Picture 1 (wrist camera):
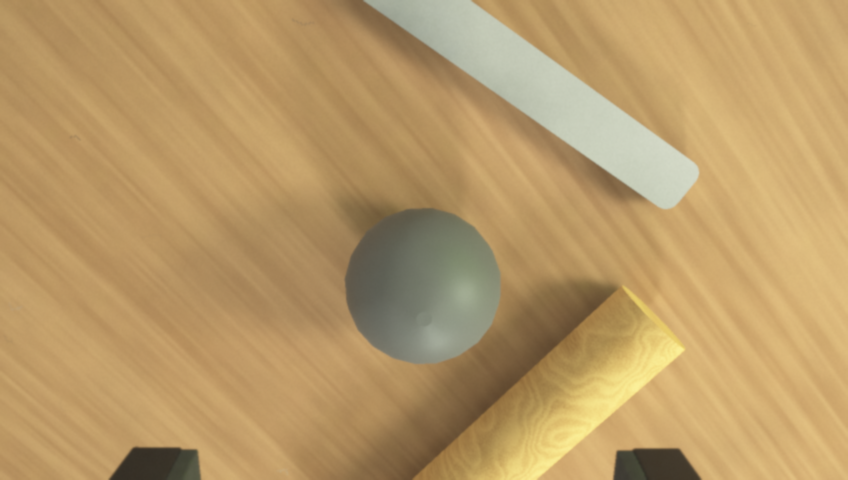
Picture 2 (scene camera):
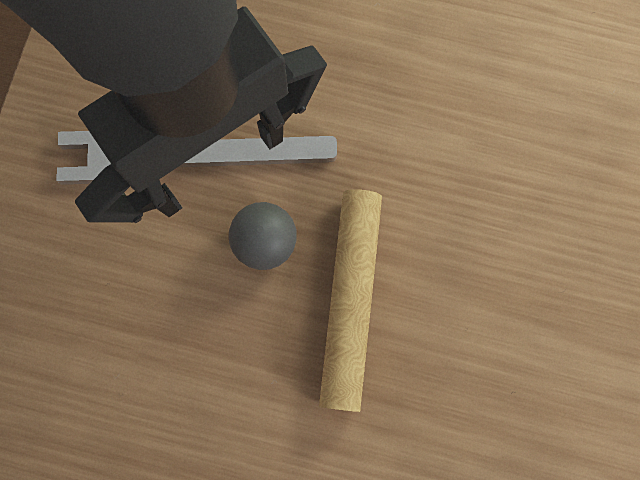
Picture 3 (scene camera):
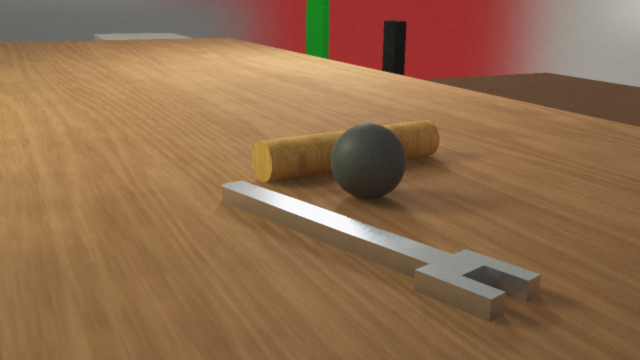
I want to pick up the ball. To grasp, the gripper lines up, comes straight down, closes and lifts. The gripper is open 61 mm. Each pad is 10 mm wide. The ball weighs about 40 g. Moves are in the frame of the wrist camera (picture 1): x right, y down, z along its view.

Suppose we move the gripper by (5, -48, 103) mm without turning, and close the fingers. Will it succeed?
No.

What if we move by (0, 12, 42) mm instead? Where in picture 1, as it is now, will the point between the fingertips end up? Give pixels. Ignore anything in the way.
(412, 466)

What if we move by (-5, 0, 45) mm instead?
(387, 405)

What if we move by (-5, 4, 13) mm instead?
(380, 471)

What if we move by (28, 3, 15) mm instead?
(572, 465)
